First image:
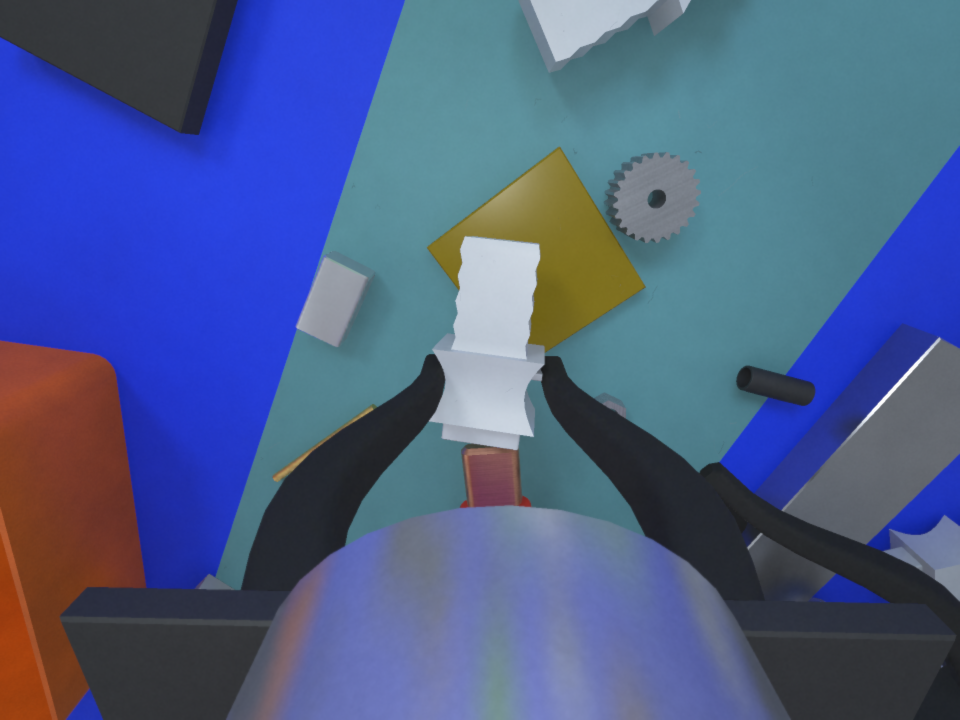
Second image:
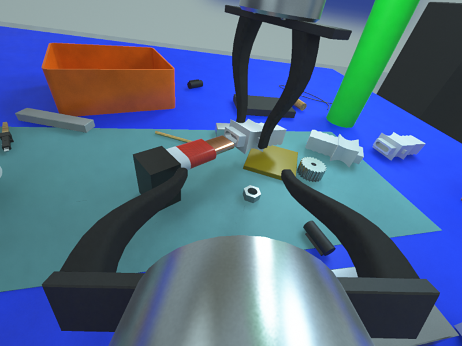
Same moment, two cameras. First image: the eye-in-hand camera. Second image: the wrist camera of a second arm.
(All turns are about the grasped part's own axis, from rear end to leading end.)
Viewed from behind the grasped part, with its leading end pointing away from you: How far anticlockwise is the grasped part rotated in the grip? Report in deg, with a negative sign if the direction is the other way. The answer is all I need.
-6

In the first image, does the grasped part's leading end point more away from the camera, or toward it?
Away
